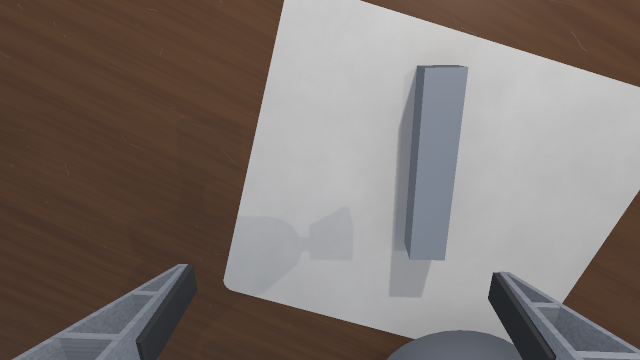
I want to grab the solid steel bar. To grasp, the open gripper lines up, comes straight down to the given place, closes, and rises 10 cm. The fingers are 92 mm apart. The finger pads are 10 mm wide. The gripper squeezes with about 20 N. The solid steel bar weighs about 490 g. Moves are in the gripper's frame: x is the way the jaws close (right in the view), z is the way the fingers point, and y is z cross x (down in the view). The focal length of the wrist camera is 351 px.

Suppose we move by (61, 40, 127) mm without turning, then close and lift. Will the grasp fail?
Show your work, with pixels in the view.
Open fingertips: (361, 213) and (498, 215)
Their height above the table: 6 mm
Way in: clear.
The fingers overlap it by 16 mm from their tips.
Width at the pads: 22 mm
Once gripped, the pads press on it head-on.
Weight: about 490 g
Center of mass: (431, 167), 35 mm horizontally from the middle of where it's gripped
The pads can hold that.
Answer: No
